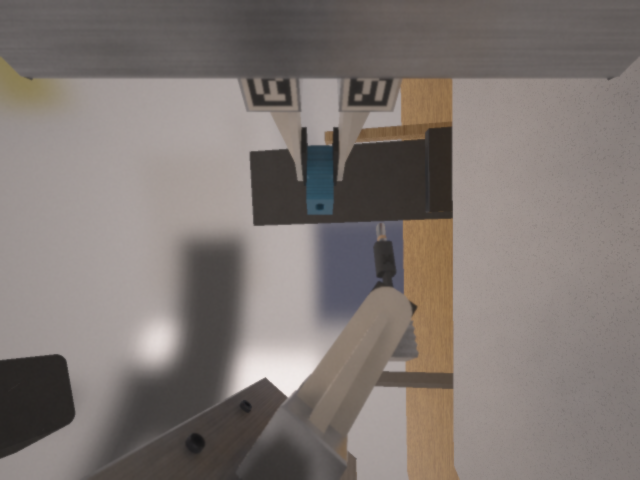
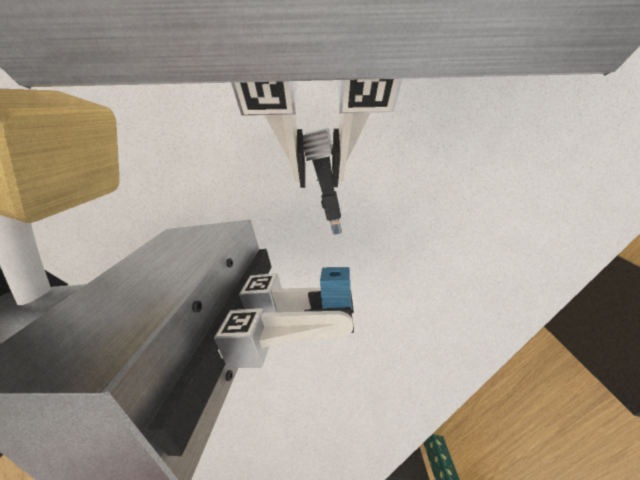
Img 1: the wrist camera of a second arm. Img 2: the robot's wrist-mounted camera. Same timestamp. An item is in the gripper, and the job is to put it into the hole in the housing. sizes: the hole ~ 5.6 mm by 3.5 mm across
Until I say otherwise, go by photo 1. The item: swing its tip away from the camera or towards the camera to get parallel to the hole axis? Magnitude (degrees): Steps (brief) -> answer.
Tip at (380,226)
30 mm back along its center line: (389,300)
If it were straight, that would be at (387,302)
The difference has a component of 2.3 px towards the camera
At about 0.57 px/mm, that's 2.3 / 0.57 = 4.0 mm
Its back end leans asin(4.0 / 30) = 8° that way, so its tip points away from the camera
Answer: towards, 8 deg
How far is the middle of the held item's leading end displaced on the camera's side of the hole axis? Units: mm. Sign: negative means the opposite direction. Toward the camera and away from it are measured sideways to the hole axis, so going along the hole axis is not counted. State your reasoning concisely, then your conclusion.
Photo 1: tip at (380,226), hole at (320,207)
Photo 2: tip at (337,233), hole at (335,273)
Let g be the gap along the axis, d the offset away from photo 1's camera, and s the offset to the right in photo 1
s ≈ 23.6 mm
In photo 1 it looks 7.4 mm out along the axis: 0.87 g + 0.48 d - 0.06 s = 7.4
In photo 2 it looks 2.6 mm across the axis (right is positive): 1.0 d - 0.03 s = 2.6
Solving: g = 8.3 mm, d = 3.3 mm
Answer: -3.3
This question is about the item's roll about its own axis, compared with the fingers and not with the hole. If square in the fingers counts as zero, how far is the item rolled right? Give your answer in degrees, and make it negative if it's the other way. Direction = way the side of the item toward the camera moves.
8
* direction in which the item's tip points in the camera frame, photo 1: [0.00, -0.87, 0.50]
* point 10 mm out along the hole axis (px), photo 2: (333,253)
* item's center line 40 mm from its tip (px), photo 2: (319,152)
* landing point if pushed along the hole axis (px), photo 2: (338,247)
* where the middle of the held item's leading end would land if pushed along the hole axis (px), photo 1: (378,207)
